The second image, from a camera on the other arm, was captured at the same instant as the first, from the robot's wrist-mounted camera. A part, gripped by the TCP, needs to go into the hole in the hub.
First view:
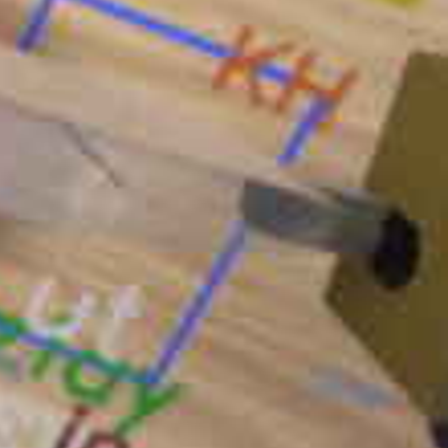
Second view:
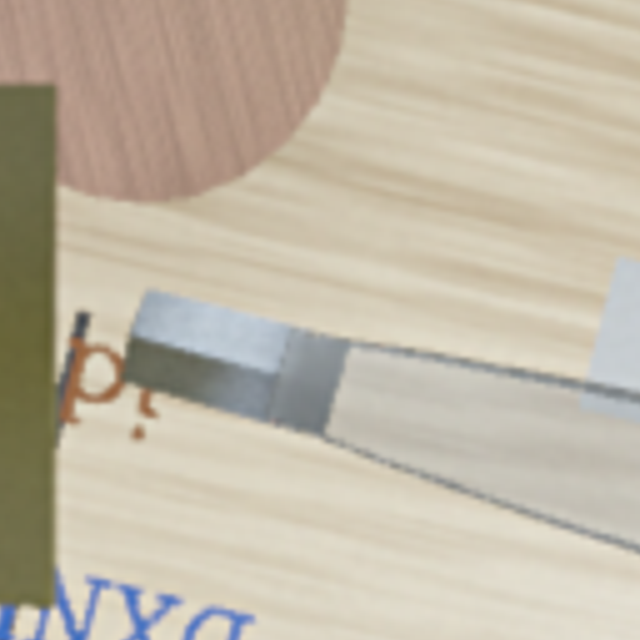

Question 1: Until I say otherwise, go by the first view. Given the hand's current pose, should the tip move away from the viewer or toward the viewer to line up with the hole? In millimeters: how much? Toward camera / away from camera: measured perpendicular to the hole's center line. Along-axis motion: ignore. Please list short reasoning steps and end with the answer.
The first view: tip at (355, 223), hole at (393, 250)
The second view: tip at (137, 336), hole at (52, 290)
Let g be the gap along the axis, d the offset away from the first view's camera, and s the offset downward in the first view
s ≈ -2.3 mm
In the first view it looks 3.2 mm out along the axis: 0.83 g + 0.56 d + 0.01 s = 3.2
In the second view it looks 5.2 mm out along the axis: 1.0 g - 0.02 d + 0.01 s = 5.2
Solving: g = 5.2 mm, d = -1.9 mm
Final answer: away, 1.9 mm
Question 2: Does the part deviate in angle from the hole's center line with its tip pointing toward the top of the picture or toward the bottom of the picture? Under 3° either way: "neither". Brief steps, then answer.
Tip at (355, 223)
30 mm back along its center line: (119, 156)
If it were straight, that would be at (52, 198)
The difference has a component of 43.2 px toward the top of the picture
At about 11.22 px/mm, that's 43.2 / 11.22 = 3.9 mm
Its back end leans asin(3.9 / 30) = 7° that way, so its tip points toward the bottom of the picture
Final answer: down
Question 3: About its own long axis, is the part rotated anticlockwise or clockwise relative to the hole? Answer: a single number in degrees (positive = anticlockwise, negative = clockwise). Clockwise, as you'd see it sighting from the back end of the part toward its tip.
-1
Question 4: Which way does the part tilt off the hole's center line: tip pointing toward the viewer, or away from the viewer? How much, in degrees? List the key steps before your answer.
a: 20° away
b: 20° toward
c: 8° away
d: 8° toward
If it were straight, the part would be seen about 58° from end-on
It's seen about 38° from end-on
Its back end leans 58 - 38 = 20° toward the viewer, so its tip points away from the viewer
Final answer: a
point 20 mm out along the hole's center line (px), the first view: (197, 234)
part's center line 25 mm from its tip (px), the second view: (575, 455)
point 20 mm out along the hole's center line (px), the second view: (384, 288)
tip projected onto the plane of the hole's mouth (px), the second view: (52, 336)
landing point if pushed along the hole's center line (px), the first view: (406, 227)
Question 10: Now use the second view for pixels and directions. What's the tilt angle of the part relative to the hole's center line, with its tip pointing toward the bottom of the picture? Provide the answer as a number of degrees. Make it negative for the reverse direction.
-15
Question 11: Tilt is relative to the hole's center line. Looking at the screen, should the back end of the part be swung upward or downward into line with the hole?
upward
